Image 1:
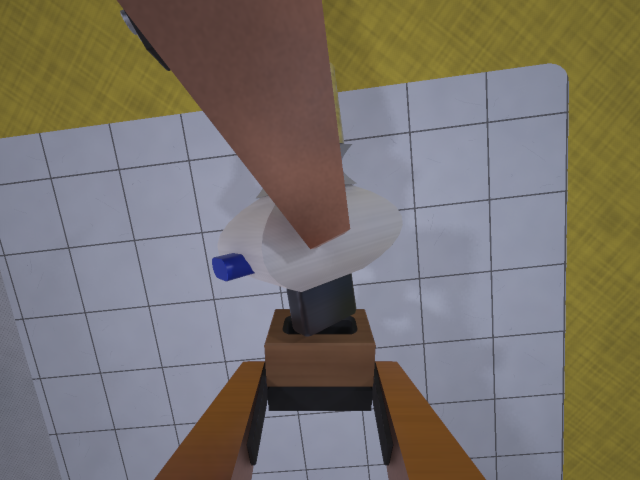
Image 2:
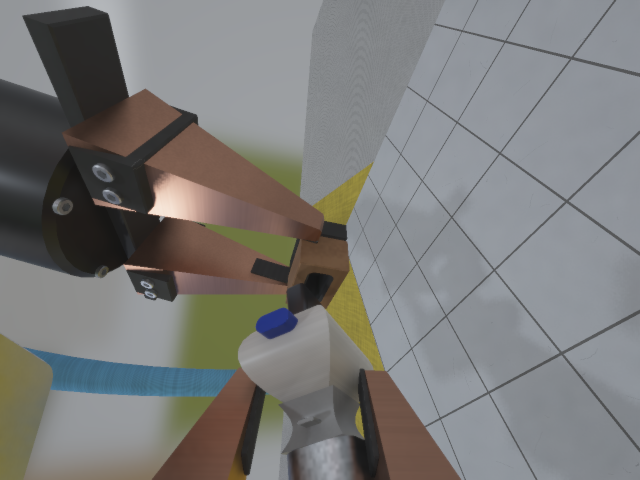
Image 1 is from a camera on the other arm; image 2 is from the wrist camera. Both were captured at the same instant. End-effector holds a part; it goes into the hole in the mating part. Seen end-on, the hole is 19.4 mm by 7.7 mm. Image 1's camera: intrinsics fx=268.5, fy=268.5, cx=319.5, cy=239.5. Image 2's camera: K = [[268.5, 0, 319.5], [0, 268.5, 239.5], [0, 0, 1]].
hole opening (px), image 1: [319, 324]
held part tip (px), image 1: [326, 320]
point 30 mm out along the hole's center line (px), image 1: [319, 224]
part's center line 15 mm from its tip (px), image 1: [318, 268]
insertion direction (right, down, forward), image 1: [0.00, 0.96, 0.28]
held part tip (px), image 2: [305, 297]
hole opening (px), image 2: [314, 289]
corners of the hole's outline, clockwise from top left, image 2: [310, 273], [332, 276], [318, 302], [299, 299]
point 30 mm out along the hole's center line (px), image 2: [312, 374]
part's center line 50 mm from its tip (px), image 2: [333, 470]
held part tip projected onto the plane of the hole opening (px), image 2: [305, 290]
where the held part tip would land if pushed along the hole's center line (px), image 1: [326, 330]

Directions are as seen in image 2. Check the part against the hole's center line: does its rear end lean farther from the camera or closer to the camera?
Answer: closer

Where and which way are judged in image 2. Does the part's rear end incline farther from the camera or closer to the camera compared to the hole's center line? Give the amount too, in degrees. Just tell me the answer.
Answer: closer, 7 degrees

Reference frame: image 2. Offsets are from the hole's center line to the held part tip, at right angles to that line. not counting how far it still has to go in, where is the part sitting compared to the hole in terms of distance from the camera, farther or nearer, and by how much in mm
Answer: farther, 1.1 mm

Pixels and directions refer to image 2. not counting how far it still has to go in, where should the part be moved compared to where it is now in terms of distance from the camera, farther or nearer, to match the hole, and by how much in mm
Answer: nearer, 1.1 mm

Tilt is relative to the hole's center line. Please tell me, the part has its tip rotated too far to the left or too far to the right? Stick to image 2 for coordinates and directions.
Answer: Too far to the left.

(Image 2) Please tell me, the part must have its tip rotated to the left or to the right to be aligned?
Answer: To the right.

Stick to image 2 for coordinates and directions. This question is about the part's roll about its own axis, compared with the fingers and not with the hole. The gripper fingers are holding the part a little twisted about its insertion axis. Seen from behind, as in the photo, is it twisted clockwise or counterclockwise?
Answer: Counterclockwise

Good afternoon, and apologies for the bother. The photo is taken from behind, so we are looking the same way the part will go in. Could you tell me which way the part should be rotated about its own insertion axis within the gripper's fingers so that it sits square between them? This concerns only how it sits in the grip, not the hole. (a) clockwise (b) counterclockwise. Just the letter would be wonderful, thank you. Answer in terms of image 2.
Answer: a

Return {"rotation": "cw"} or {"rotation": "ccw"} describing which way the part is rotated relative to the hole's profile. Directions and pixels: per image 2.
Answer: {"rotation": "ccw"}

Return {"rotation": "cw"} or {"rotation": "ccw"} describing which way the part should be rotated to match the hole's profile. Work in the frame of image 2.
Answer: {"rotation": "cw"}

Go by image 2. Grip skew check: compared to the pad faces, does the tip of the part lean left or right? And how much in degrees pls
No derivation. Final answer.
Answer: left, 11 degrees
